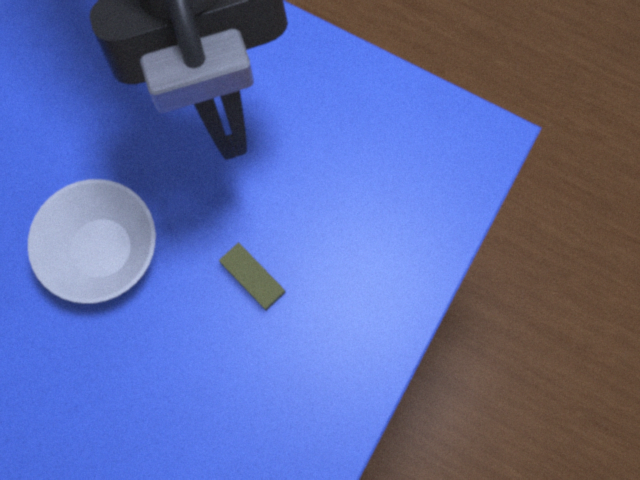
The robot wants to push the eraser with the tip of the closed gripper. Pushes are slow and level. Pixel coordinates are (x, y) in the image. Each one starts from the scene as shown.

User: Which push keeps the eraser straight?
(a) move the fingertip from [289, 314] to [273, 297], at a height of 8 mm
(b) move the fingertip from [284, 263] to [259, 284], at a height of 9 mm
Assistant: (a)

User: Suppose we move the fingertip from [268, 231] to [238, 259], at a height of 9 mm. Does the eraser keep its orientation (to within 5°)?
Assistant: No

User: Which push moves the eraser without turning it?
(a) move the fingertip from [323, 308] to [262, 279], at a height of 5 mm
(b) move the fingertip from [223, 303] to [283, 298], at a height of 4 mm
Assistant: (a)

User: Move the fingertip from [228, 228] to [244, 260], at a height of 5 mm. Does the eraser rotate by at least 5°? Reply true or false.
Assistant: false

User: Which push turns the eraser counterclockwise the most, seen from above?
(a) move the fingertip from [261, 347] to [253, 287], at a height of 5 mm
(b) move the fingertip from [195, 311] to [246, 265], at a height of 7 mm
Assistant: (a)
